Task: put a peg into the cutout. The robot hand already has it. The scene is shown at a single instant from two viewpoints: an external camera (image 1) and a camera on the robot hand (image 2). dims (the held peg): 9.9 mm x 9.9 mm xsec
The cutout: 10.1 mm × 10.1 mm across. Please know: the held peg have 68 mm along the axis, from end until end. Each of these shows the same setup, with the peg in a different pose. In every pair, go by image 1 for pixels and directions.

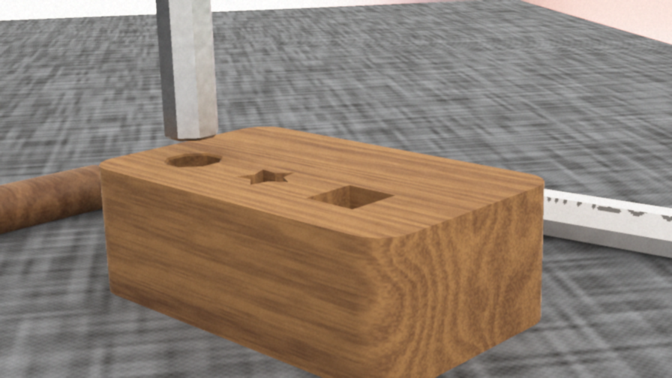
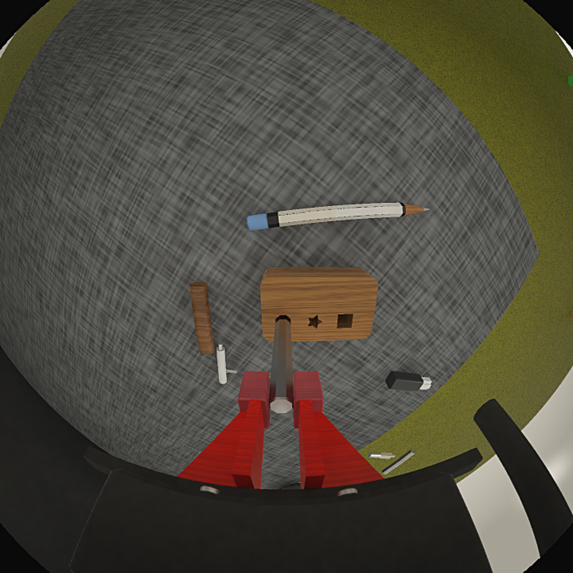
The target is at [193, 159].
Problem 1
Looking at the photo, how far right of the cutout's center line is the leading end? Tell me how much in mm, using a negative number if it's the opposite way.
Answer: 0.0

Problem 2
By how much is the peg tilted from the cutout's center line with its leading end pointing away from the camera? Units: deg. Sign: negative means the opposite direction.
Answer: 0.0

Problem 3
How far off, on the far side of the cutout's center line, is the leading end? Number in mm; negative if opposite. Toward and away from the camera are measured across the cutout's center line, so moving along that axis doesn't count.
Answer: 0.0
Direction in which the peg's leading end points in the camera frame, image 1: [0.03, 0.96, 0.26]
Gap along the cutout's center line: 4.7 mm

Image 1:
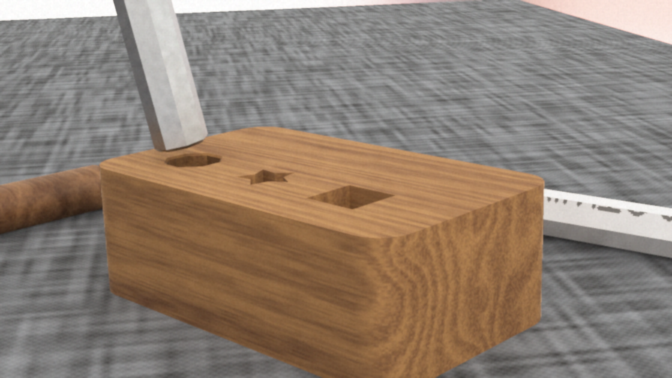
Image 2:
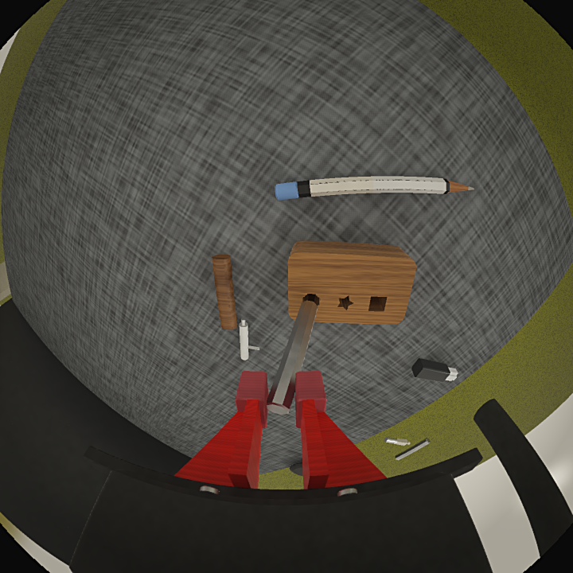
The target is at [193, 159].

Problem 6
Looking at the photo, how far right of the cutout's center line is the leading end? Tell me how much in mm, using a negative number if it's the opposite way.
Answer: -1.9

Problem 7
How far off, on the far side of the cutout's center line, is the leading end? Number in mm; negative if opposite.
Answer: -0.4
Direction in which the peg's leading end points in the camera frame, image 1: [0.22, 0.94, 0.26]
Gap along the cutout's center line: 3.2 mm

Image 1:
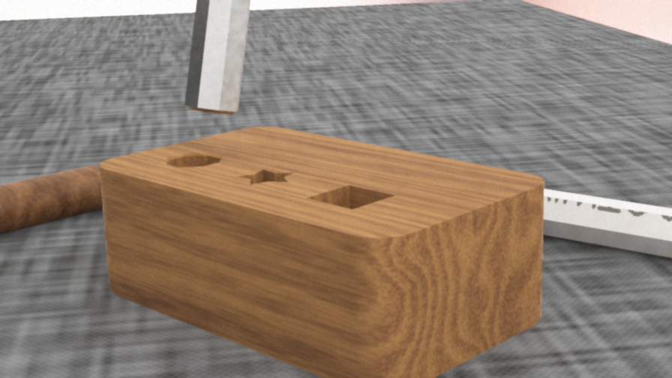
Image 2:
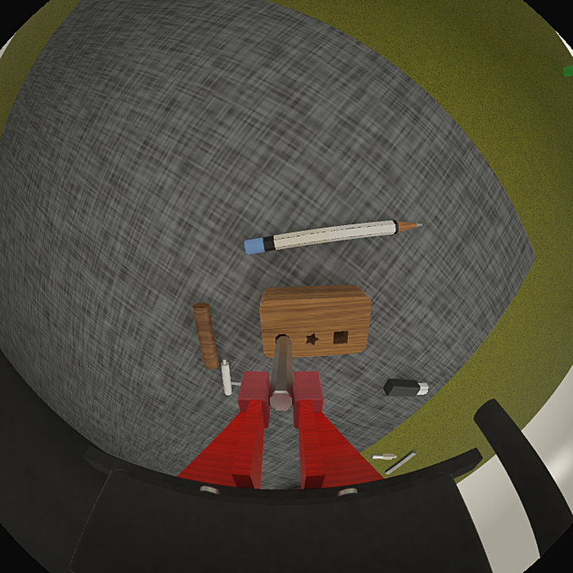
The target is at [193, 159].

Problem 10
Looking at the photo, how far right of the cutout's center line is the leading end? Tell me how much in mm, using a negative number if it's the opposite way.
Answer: 3.9

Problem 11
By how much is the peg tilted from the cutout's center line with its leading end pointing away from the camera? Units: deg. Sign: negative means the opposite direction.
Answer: -8.1

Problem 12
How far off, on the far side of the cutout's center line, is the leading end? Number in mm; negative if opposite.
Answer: 1.2
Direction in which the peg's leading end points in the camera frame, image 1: [-0.13, 0.99, 0.10]
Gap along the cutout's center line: 9.1 mm

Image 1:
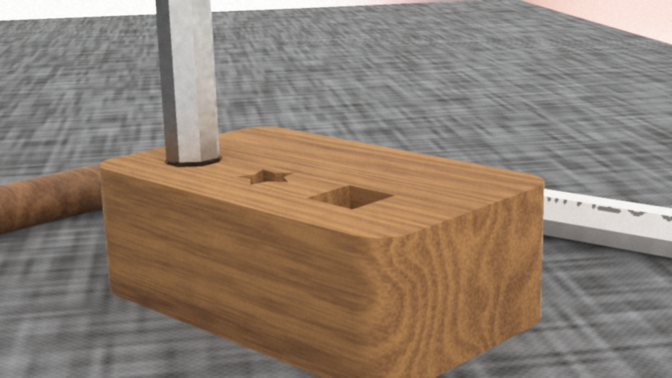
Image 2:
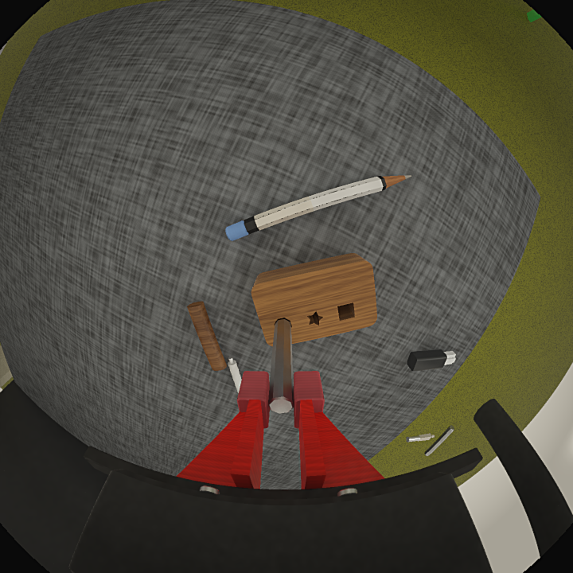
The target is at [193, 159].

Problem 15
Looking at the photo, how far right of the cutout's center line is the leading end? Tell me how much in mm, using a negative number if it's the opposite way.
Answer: 0.0

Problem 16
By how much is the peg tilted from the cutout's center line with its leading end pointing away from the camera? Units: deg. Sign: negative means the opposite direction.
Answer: 0.0

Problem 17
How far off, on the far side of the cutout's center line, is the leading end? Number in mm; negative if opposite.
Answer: 0.0
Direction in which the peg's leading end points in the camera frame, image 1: [0.03, 0.96, 0.26]
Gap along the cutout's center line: 0.2 mm

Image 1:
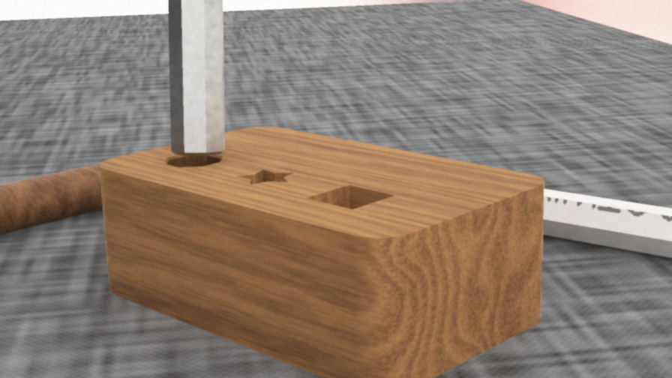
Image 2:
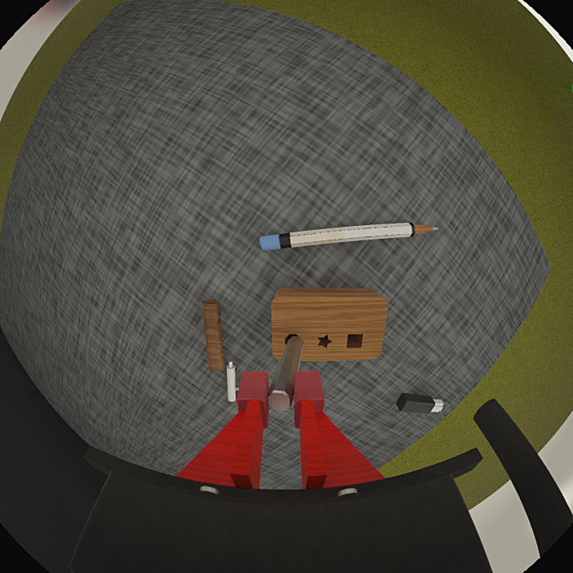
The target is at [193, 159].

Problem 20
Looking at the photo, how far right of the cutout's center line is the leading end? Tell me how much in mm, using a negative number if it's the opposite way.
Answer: 1.0

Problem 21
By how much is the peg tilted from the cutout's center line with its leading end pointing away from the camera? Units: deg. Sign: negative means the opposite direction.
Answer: -7.1

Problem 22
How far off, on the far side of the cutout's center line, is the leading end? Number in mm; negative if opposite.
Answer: -1.8
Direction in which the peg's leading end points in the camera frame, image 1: [0.00, 0.99, 0.14]
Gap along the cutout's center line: 1.7 mm

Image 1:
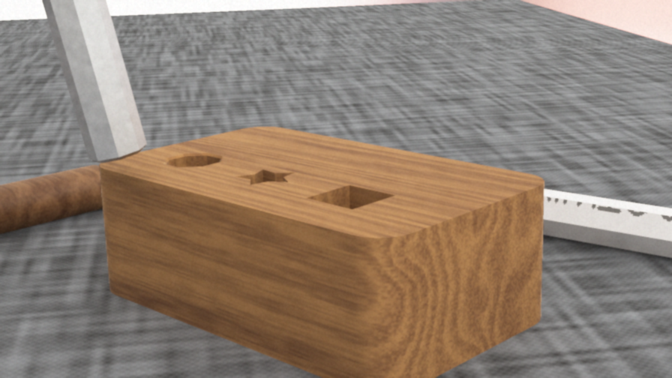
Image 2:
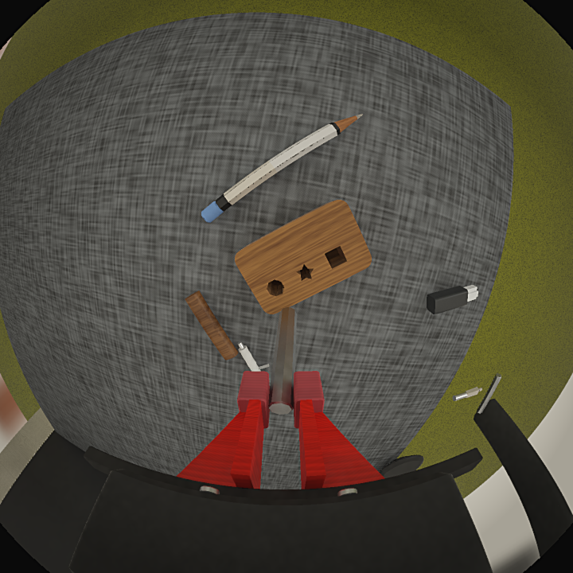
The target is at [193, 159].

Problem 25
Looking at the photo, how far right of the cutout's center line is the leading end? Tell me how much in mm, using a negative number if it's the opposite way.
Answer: -13.7

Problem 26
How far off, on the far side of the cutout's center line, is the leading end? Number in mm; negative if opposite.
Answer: -10.1
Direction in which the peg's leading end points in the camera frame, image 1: [0.22, 0.94, 0.27]
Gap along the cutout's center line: 4.3 mm
